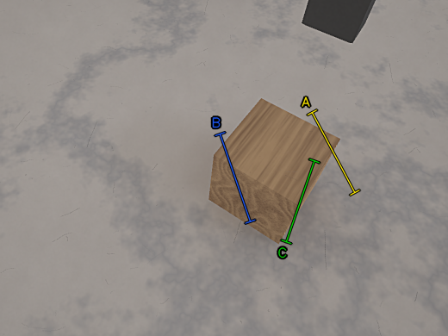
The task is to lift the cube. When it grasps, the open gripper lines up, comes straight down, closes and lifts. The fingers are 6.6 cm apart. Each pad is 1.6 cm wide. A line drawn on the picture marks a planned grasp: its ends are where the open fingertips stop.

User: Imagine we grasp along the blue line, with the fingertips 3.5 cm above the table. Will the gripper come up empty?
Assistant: Yes.
